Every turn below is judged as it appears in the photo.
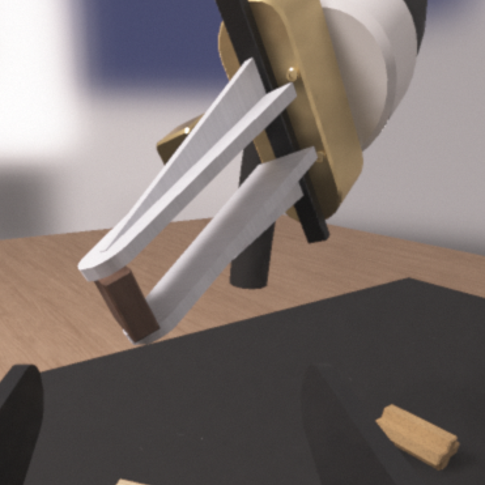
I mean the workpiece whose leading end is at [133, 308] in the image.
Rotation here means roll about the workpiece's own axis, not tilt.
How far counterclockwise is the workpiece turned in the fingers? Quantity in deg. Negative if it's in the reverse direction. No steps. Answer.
-6
